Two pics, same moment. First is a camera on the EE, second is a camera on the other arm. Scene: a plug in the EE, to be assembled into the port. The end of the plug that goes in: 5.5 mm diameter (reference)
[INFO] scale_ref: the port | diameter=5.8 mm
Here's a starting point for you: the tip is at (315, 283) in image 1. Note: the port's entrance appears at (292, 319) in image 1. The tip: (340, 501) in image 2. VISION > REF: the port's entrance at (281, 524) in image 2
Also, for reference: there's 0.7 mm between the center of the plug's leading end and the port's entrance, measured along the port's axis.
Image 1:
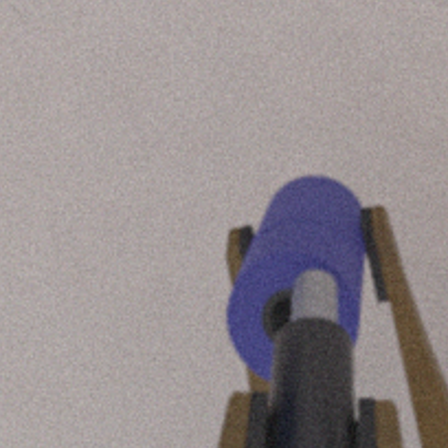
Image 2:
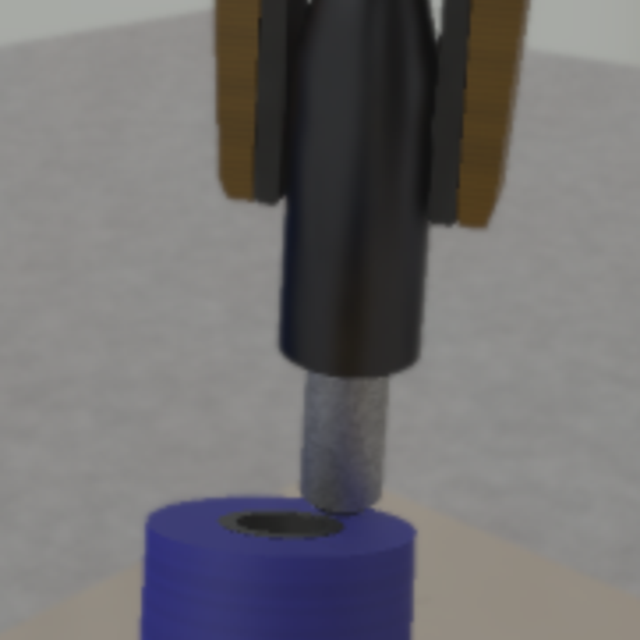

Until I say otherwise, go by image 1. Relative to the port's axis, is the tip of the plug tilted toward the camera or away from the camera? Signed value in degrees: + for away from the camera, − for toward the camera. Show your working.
If it were straight, the plug would be seen about 22° from end-on
It's seen about 40° from end-on
Its tail end leans 40 - 22 = 18° away from the camera, so its tip points toward the camera
Answer: -18
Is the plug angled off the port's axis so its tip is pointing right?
No
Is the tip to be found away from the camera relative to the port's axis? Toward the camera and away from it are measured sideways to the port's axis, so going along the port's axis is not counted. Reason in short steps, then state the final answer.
Image 1: tip at (315, 283), port at (292, 319)
Image 2: tip at (340, 501), port at (281, 524)
Let g be the gap along the axis, d the offset away from image 1's camera, and s the offset to the right in image 1
s ≈ 1.8 mm
In image 1 it looks -4.7 mm out along the axis: 0.41 g + 0.91 d - 0.02 s = -4.7
In image 2 it looks 1.6 mm out along the axis: 0.98 g - 0.19 d - 0.08 s = 1.6
Solving: g = 0.7 mm, d = -5.5 mm
Answer: No
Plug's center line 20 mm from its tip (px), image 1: (311, 413)
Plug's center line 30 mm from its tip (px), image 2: (366, 60)
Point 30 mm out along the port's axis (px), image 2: (304, 50)
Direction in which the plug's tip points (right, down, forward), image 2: [-0.05, 0.97, 0.23]
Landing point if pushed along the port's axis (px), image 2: (339, 512)
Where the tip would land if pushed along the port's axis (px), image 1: (315, 281)
